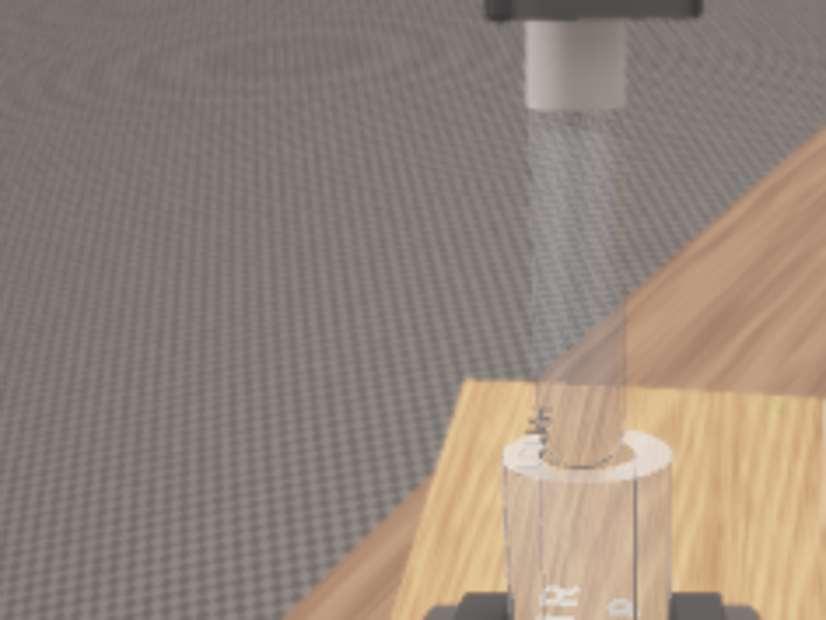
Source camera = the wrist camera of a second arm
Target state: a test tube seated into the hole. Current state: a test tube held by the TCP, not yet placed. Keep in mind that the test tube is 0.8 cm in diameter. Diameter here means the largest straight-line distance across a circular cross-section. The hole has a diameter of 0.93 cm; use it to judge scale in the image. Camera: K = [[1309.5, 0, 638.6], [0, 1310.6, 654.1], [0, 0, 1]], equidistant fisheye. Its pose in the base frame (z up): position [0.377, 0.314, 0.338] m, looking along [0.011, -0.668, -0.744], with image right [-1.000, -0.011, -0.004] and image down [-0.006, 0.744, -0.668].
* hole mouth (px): [586, 453]
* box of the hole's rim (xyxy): [537, 438, 635, 469]
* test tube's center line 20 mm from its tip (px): [578, 250]
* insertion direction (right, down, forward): [0.00, 0.88, 0.47]
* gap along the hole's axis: 0.2 mm
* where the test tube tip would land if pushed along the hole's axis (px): [581, 467]
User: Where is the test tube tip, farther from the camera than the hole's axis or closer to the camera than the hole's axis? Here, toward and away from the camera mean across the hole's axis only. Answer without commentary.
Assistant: closer
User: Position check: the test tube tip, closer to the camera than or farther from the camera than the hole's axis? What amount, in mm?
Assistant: 3.8 mm closer
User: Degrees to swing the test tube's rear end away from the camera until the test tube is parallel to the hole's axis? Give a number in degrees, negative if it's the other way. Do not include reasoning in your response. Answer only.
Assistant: 1.7
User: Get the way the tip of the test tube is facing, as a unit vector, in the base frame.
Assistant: [0.00, 0.32, -0.95]
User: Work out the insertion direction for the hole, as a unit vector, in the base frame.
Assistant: [0.00, 0.34, -0.94]
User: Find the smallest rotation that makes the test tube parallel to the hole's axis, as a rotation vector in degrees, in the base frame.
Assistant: [2, 0, 0]
